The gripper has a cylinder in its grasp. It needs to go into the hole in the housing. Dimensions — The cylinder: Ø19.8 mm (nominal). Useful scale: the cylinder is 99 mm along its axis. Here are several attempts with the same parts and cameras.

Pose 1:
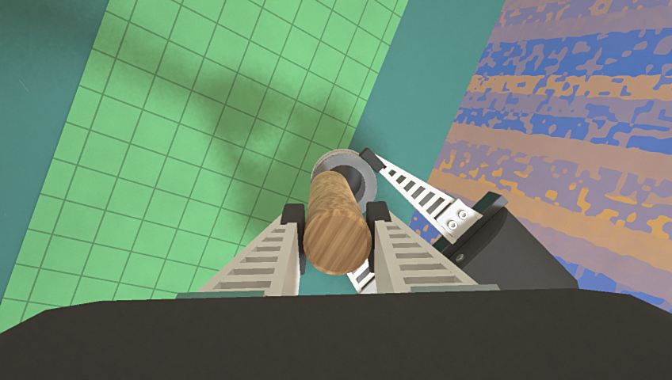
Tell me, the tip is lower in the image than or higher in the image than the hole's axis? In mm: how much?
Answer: lower, 0.1 mm
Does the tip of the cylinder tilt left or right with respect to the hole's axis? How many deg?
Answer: left, 1.9°
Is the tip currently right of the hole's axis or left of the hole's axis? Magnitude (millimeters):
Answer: left, 7.6 mm
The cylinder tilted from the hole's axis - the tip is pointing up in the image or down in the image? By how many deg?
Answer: up, 2.0°
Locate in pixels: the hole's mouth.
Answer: [343, 186]
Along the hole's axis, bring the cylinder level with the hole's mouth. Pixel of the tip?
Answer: [329, 187]

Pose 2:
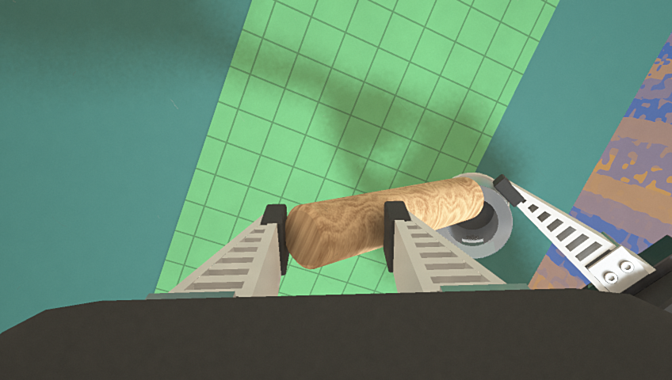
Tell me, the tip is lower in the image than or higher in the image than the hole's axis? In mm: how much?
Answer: higher, 12.4 mm
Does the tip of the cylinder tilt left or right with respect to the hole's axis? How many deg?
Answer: right, 27.7°
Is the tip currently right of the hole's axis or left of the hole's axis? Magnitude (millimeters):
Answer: left, 3.8 mm
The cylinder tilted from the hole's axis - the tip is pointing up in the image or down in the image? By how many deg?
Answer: down, 0.2°
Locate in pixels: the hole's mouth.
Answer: [471, 222]
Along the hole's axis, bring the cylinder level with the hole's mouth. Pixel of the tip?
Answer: [464, 195]

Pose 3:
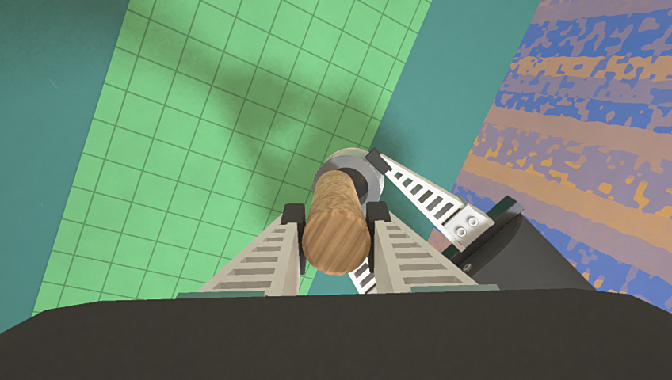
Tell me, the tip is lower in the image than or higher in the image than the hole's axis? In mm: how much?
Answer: higher, 1.0 mm
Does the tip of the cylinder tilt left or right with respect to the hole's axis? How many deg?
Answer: left, 7.1°
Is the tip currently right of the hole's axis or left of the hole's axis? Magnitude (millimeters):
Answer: left, 5.3 mm
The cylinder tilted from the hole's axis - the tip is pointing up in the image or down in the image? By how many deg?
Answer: down, 0.3°
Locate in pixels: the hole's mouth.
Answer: [346, 189]
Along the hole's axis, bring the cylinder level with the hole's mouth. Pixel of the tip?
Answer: [336, 187]

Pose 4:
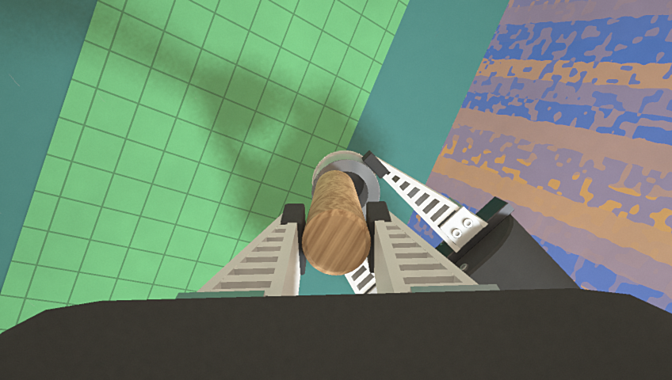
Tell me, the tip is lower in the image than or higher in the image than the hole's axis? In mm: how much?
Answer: higher, 3.1 mm
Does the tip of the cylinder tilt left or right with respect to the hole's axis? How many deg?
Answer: left, 0.1°
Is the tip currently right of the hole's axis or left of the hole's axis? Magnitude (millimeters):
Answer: left, 5.7 mm
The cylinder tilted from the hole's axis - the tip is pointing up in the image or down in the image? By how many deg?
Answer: down, 0.9°
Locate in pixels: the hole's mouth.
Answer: [345, 193]
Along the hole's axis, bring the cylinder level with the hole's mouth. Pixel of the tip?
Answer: [334, 187]

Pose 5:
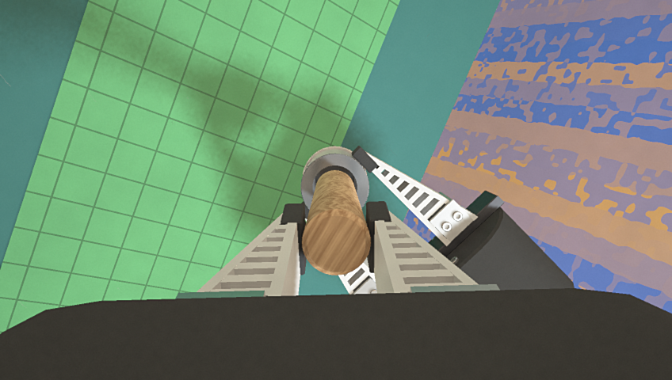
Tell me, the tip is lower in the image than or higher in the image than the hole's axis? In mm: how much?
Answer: 0.0 mm
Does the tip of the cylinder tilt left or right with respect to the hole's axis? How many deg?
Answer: 0.0°
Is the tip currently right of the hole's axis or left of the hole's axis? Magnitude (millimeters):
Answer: 0.0 mm
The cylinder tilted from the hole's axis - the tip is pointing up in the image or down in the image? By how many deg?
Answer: 0.0°
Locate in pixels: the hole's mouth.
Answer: [334, 187]
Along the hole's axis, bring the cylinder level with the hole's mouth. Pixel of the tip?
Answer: [334, 187]

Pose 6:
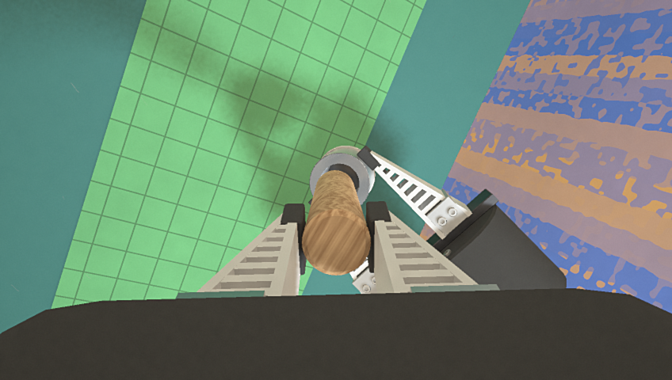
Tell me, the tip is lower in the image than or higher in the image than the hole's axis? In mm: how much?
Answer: higher, 2.2 mm
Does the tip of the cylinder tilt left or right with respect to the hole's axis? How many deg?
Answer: left, 7.6°
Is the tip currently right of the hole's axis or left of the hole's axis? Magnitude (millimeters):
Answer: right, 1.4 mm
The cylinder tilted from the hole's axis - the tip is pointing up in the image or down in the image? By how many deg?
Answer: down, 0.9°
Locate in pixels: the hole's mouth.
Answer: [339, 183]
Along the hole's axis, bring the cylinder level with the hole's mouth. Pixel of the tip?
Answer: [341, 179]

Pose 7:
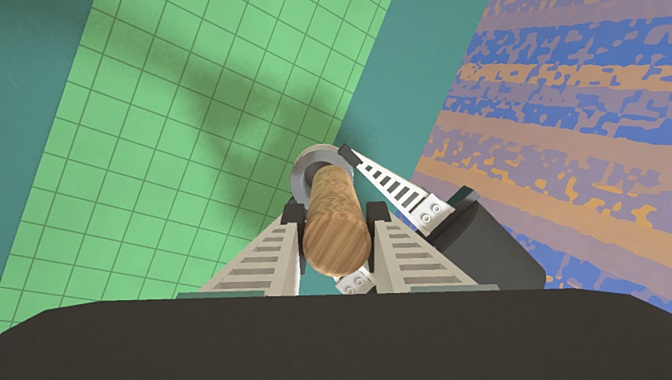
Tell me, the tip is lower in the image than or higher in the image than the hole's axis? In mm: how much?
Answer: higher, 2.0 mm
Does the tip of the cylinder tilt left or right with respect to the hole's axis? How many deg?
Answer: left, 1.0°
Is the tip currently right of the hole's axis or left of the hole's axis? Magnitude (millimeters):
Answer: right, 5.9 mm
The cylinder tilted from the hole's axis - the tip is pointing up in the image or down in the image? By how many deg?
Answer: up, 2.2°
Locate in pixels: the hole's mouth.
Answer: [321, 182]
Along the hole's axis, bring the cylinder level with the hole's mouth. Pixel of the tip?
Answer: [332, 178]

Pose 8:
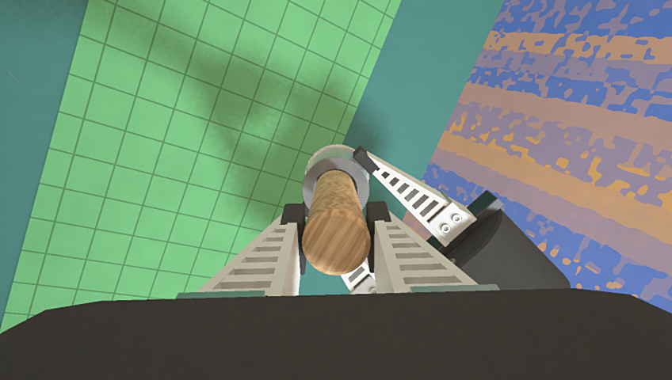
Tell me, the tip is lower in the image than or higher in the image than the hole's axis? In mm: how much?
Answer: higher, 2.6 mm
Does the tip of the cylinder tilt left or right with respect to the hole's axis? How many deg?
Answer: left, 1.8°
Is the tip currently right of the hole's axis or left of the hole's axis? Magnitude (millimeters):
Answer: 0.0 mm
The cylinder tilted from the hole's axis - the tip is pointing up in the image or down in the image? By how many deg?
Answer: down, 4.8°
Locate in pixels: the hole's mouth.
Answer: [335, 190]
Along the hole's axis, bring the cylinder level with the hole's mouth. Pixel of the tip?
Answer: [335, 185]
